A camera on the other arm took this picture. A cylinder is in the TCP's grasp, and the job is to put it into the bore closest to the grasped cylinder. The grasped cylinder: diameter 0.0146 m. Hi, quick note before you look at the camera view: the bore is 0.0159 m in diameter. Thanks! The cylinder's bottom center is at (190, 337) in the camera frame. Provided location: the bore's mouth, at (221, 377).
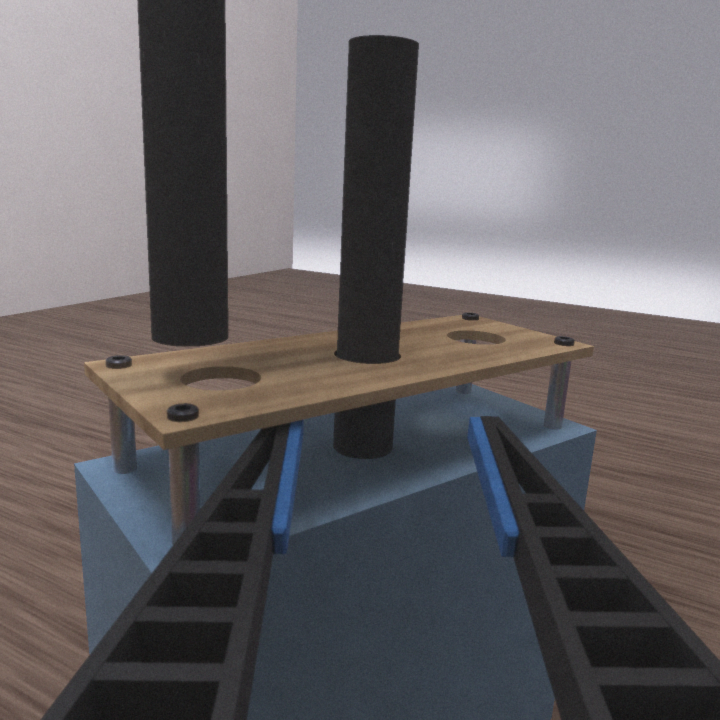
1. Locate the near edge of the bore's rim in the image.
(222, 390)
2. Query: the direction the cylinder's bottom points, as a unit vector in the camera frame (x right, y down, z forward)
[-0.05, 0.96, 0.27]
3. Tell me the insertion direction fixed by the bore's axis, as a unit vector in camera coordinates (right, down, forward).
[-0.05, 0.96, 0.27]
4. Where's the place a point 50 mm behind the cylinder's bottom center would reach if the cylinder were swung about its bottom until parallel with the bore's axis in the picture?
(183, 60)
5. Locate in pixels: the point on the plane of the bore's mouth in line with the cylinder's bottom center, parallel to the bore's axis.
(191, 376)
